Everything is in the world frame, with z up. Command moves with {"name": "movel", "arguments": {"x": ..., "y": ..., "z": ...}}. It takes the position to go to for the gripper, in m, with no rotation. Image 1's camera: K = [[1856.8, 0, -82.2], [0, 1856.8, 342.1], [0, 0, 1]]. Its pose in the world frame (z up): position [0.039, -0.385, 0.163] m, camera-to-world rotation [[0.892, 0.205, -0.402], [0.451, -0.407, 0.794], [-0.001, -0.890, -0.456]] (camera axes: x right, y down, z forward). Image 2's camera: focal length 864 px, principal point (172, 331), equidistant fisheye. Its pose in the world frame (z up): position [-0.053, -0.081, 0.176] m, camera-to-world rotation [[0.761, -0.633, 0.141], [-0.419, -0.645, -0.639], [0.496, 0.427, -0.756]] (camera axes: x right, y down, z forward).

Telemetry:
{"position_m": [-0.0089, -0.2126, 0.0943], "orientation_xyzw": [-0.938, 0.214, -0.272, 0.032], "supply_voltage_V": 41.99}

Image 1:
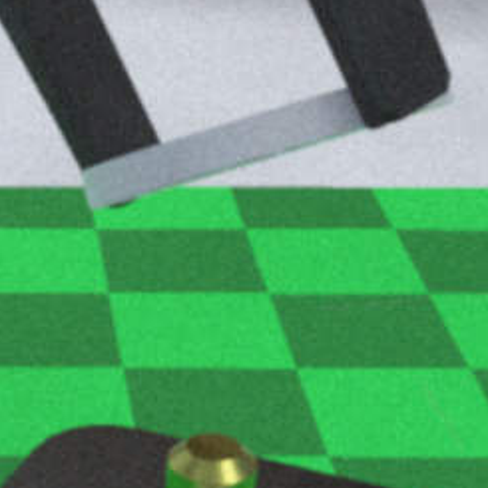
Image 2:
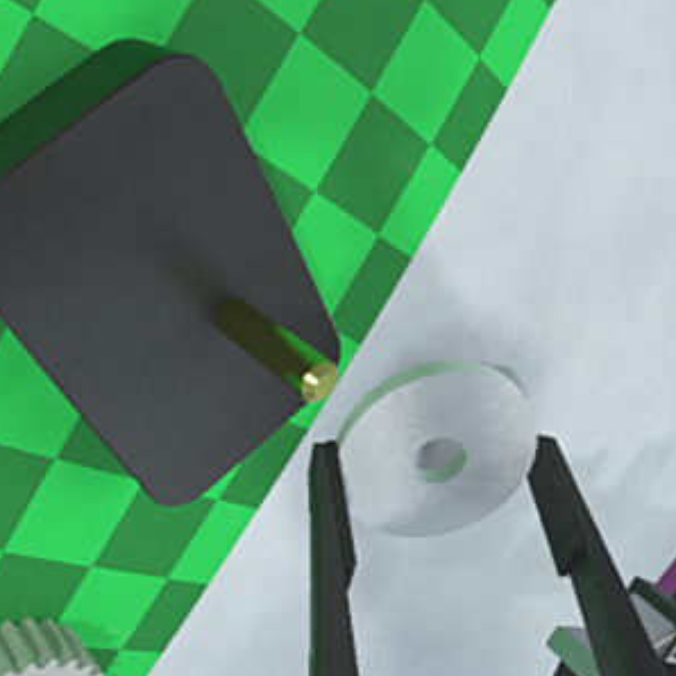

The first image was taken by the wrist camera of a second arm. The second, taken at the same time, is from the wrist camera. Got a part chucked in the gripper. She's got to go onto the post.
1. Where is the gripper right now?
[-0.0089, -0.2126, 0.0943]
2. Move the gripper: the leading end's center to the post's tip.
{"name": "movel", "arguments": {"x": -0.0110, "y": -0.2169, "z": 0.0621}}
